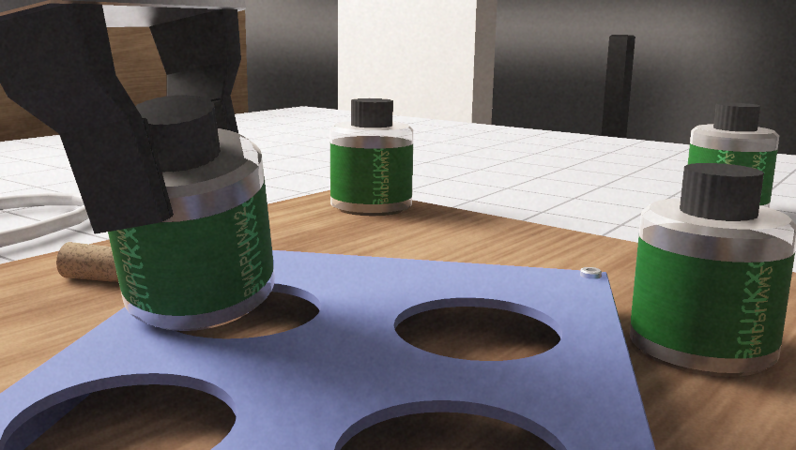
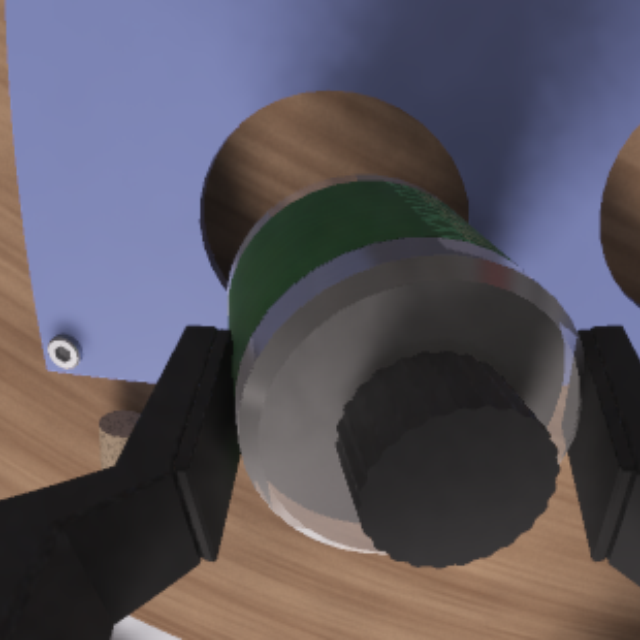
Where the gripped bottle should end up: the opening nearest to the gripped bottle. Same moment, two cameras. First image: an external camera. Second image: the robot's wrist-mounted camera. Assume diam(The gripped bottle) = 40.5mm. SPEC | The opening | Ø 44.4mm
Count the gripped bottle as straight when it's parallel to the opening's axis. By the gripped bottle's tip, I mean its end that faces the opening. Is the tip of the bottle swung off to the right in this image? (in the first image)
Yes.

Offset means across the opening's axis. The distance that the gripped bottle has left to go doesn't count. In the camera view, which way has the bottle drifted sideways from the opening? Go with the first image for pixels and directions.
To the left

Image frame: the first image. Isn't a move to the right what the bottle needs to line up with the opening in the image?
Yes

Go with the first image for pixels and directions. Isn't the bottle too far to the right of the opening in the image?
No

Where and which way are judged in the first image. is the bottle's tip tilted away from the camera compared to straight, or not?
yes

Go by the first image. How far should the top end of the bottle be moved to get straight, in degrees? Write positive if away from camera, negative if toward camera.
+14°

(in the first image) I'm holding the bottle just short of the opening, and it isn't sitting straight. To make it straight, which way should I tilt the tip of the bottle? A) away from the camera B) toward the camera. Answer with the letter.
B
